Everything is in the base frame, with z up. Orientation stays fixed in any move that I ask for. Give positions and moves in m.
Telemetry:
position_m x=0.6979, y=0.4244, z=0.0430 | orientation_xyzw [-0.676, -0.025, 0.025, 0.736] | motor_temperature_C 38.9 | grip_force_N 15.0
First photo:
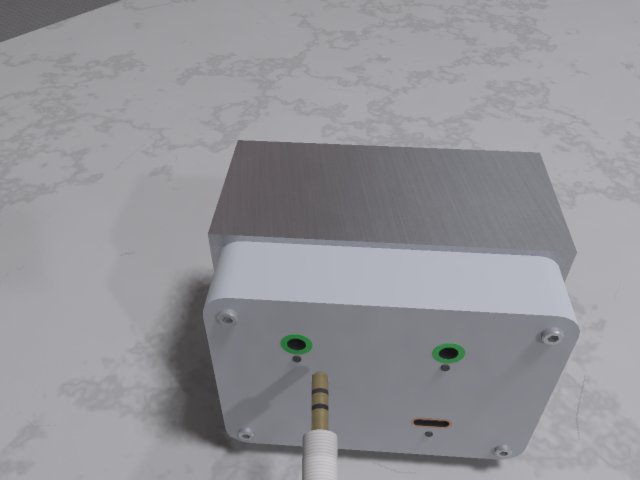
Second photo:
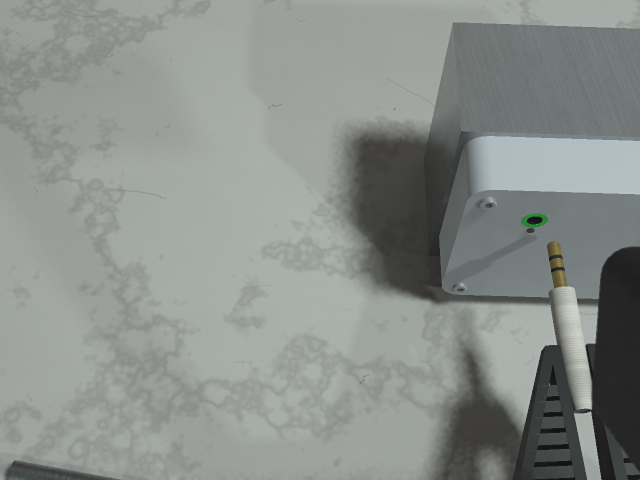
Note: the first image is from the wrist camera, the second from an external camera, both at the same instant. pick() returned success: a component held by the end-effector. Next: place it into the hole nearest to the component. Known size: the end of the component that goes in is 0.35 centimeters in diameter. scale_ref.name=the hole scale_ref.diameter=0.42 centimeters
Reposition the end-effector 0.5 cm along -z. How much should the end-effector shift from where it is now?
x=0.0000, y=0.0000, z=-0.0050
